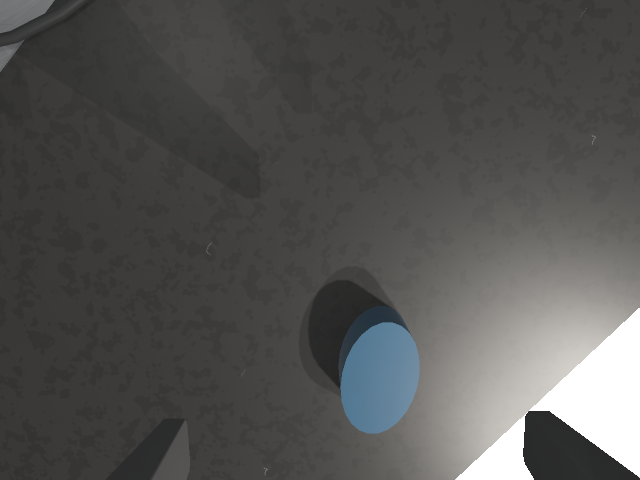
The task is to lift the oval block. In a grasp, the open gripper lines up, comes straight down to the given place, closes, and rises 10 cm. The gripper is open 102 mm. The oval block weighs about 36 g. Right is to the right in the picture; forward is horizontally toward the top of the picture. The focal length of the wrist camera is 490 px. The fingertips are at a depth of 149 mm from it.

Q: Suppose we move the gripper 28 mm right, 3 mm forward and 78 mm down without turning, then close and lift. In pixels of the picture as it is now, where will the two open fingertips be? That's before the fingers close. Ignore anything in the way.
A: (292, 335) and (514, 330)

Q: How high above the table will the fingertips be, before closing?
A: 29 mm

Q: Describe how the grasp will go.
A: The fingers miss it, and close on air.

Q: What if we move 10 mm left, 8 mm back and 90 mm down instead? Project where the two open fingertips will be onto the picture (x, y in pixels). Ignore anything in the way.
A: (217, 348) and (426, 344)

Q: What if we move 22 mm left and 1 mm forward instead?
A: (116, 439) and (452, 431)
